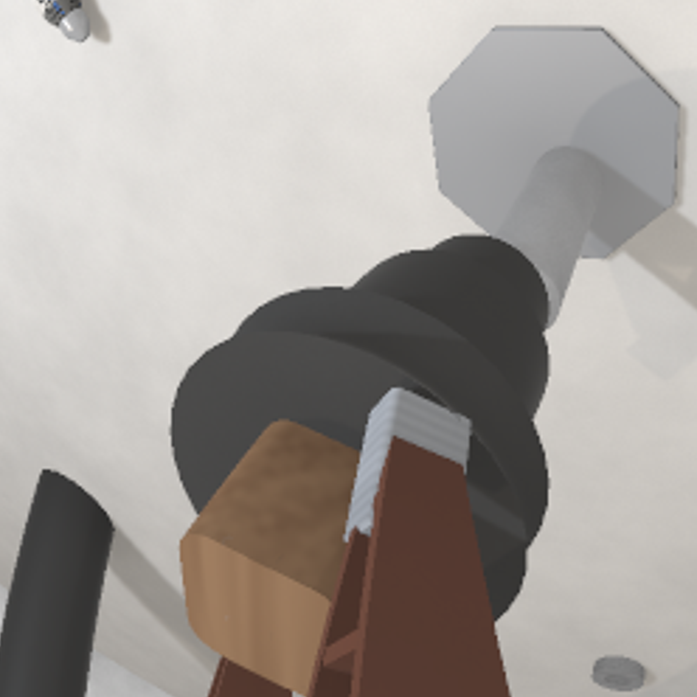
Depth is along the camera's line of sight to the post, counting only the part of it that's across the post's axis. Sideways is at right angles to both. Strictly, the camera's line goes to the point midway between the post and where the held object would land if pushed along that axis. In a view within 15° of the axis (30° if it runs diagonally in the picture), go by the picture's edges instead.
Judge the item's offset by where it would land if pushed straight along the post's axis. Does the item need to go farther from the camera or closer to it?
Farther from the camera, by 2 mm.
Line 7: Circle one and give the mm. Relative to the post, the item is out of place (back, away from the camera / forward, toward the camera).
Forward, toward the camera, 2 mm
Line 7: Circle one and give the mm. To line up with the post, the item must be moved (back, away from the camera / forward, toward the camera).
Back, away from the camera, 2 mm
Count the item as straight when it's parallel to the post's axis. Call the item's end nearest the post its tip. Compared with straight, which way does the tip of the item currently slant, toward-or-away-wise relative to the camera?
Away from the camera
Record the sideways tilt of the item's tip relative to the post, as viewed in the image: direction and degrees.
Right, 5°
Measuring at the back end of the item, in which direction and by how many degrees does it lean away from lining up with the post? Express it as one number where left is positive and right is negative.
+5°
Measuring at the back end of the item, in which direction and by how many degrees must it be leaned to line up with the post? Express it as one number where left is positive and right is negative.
-5°
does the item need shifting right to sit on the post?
yes
